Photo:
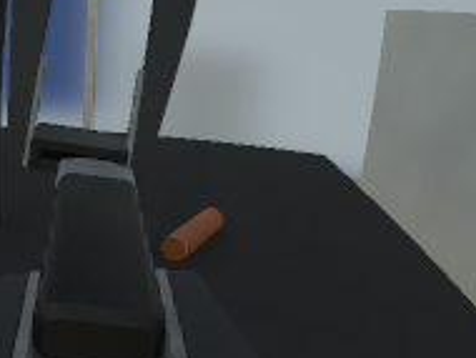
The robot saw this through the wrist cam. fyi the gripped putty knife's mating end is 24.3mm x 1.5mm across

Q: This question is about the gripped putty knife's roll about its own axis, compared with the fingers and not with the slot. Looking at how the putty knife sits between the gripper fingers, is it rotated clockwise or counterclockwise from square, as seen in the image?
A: Clockwise

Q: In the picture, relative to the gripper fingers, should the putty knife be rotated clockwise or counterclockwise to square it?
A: It should be rotated counterclockwise.

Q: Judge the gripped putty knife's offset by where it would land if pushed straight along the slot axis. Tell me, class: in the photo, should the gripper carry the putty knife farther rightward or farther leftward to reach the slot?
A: It should carry it farther leftward.

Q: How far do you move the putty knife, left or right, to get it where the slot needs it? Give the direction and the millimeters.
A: 6.3 mm left

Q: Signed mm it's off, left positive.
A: -6.3 mm
